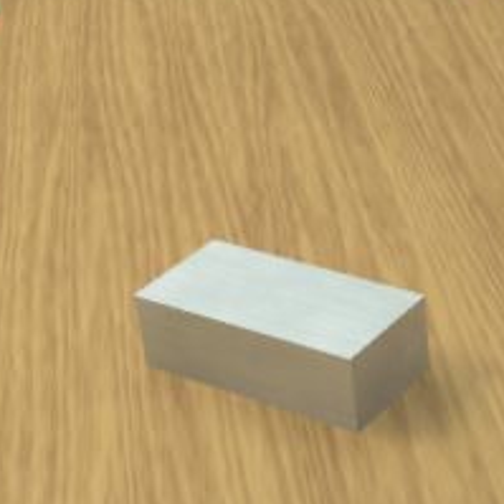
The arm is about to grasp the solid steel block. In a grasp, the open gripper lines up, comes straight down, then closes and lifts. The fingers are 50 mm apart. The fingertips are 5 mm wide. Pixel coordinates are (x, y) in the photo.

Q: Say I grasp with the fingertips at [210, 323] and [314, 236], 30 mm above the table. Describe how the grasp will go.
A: The fingers miss it, and close on air.
